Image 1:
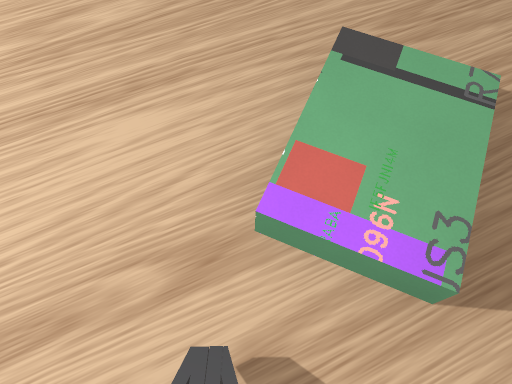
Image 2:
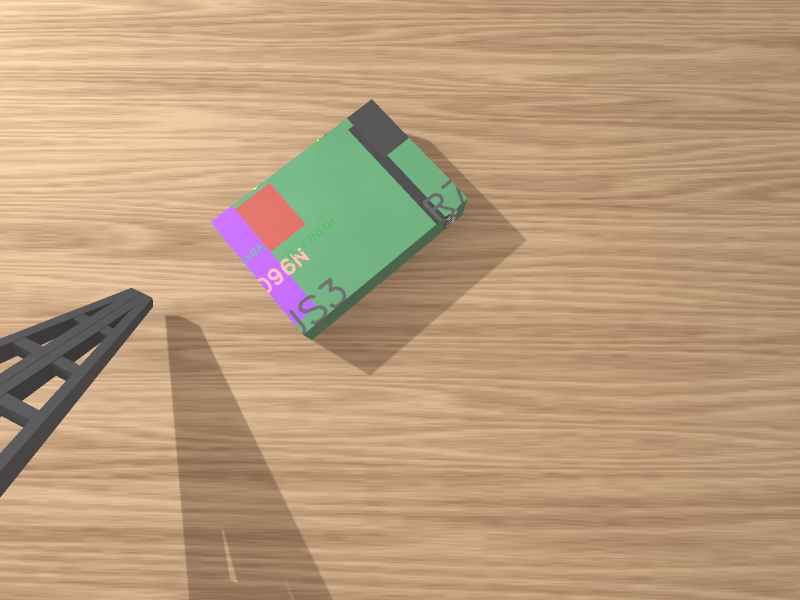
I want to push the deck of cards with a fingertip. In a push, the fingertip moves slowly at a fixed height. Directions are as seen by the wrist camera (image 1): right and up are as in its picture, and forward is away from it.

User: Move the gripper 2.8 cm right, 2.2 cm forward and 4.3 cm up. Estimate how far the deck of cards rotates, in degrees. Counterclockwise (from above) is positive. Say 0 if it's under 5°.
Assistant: -7

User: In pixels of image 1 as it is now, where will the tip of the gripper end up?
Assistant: (305, 189)

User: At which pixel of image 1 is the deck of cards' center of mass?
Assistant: (382, 150)

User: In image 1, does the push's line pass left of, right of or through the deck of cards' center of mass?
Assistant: Left of it

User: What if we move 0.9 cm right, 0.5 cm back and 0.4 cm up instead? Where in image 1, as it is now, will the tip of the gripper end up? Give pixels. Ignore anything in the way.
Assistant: (244, 344)

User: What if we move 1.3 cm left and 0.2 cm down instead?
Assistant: (159, 360)
